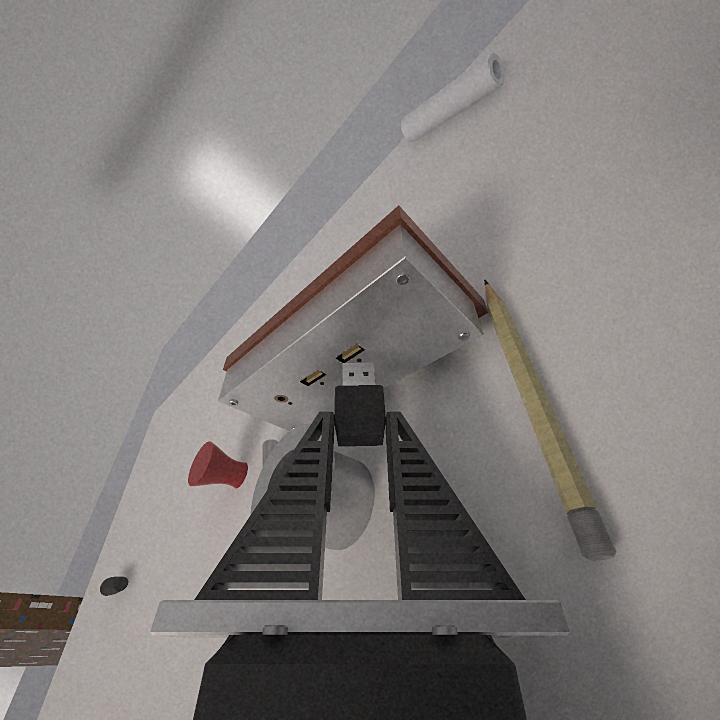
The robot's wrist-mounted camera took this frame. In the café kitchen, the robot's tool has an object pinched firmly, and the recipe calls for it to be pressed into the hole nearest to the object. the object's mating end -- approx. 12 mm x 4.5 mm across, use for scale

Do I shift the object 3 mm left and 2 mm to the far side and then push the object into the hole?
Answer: No. Twist the object 44.1° counterclockwise, as seen from its back end. Then make that move, and slide it straight in.
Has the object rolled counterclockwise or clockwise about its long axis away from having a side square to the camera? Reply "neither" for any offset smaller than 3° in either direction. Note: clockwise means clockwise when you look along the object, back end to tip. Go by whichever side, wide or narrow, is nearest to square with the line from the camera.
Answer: neither
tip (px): [358, 366]
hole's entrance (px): [349, 353]
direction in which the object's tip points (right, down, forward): [-0.03, -0.76, 0.65]
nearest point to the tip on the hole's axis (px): [349, 369]
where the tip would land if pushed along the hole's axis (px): [358, 350]
